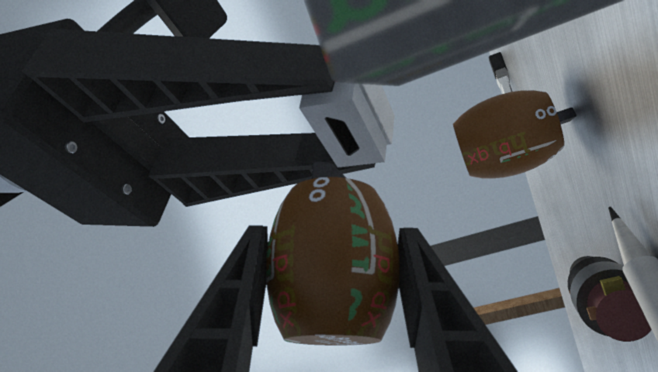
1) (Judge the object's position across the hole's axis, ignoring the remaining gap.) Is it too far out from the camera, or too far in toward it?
Too far in toward the camera, 3.3 mm.
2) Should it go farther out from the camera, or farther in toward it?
Farther out from the camera, 3.3 mm.
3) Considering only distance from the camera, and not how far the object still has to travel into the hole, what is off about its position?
It is too close to the camera
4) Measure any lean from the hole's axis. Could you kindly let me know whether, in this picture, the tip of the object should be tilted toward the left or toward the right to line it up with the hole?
The tip should be tilted toward the right.
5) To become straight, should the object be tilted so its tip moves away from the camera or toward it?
It should be tilted so its tip moves away from the camera.
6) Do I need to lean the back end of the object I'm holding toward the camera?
Yes.
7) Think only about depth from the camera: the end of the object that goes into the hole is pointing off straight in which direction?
Toward the camera
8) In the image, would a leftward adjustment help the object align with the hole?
No
